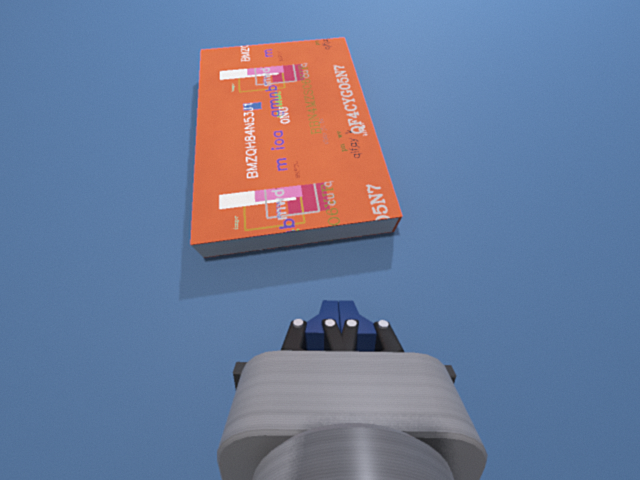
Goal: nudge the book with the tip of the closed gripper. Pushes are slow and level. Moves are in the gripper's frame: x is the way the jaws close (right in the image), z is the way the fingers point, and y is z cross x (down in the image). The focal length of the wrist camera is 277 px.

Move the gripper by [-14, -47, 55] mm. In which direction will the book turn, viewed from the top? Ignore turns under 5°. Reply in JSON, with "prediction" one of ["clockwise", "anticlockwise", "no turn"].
{"prediction": "no turn"}

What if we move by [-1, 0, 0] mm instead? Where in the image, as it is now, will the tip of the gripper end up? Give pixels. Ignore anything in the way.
[335, 311]
